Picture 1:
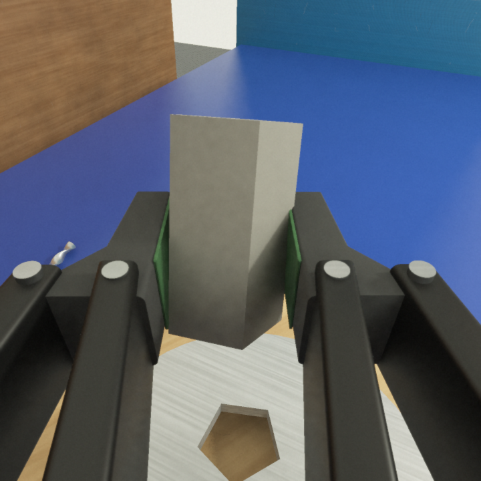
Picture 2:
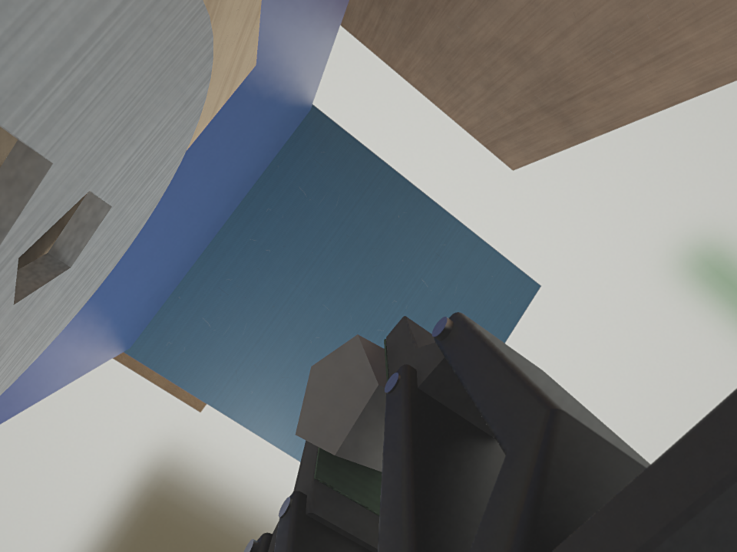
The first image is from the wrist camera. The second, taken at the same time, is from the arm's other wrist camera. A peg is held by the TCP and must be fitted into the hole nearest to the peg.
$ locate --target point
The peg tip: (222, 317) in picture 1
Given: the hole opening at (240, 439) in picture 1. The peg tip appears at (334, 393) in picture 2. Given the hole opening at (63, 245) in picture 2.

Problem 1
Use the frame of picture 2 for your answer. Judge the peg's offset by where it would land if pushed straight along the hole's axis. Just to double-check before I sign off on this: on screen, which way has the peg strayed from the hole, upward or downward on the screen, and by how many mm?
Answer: Upward, 5 mm

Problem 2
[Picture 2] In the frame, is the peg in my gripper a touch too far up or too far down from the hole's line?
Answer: up

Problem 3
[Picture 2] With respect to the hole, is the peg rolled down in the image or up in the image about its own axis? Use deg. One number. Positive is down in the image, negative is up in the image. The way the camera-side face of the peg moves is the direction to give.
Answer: +26

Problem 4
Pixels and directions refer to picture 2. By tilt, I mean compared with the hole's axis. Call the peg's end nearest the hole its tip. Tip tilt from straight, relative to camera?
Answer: 20° toward the camera.

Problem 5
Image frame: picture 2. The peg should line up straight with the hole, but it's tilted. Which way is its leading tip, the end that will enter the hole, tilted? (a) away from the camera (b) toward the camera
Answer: b

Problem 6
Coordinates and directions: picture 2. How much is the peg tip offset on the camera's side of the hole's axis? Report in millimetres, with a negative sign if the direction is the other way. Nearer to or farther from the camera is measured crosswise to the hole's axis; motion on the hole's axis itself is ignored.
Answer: +3
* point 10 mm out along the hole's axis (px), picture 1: (240, 425)
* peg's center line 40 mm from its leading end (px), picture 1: (231, 155)
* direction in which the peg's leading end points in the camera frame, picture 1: [-0.07, 0.95, 0.32]
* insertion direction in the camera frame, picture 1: [-0.03, 0.77, 0.64]
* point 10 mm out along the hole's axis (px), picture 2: (105, 272)
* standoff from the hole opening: 67 mm
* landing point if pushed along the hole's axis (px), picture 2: (76, 222)
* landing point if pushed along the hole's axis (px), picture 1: (222, 439)
